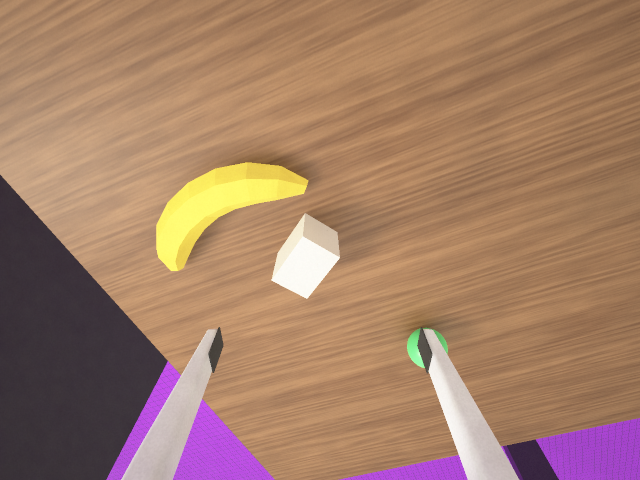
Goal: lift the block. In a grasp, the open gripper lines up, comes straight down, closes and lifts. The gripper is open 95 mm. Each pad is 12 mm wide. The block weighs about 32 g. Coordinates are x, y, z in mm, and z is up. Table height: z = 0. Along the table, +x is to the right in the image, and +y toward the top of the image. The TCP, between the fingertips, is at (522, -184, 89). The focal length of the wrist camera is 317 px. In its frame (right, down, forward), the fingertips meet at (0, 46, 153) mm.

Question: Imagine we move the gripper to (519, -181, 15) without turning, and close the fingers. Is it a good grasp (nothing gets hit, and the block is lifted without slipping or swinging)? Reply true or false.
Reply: true
